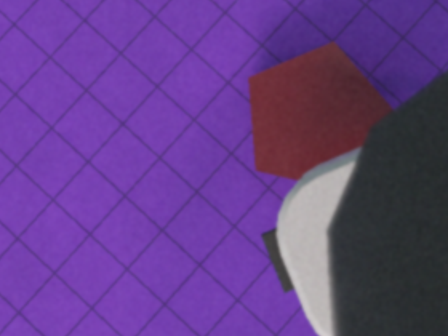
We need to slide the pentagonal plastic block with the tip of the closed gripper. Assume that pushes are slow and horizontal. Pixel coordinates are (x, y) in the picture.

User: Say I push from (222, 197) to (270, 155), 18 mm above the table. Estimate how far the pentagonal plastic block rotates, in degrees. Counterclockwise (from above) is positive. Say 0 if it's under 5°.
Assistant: 0
